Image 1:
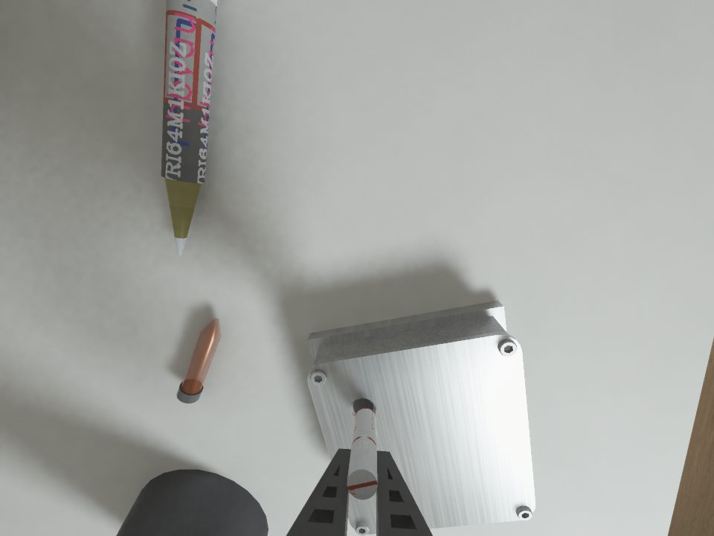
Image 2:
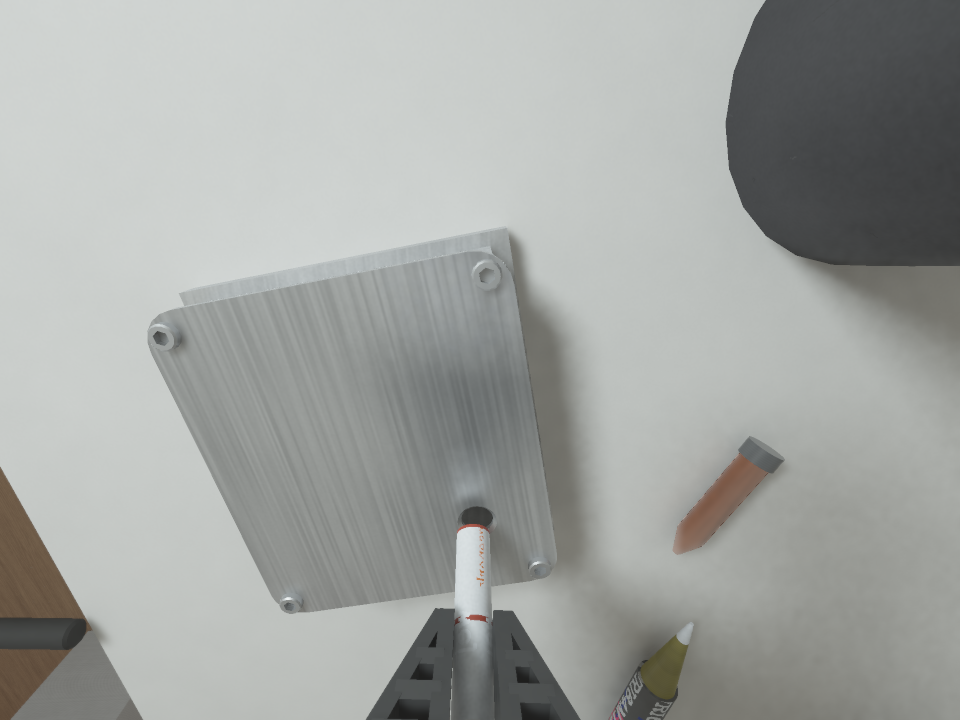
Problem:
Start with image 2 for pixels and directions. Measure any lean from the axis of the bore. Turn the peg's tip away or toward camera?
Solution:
away

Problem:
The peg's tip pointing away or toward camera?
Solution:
toward

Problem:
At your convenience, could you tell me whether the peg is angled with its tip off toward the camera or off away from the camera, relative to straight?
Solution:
Toward

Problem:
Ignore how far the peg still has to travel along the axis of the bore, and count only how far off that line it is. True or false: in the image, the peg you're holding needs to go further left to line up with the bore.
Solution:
False
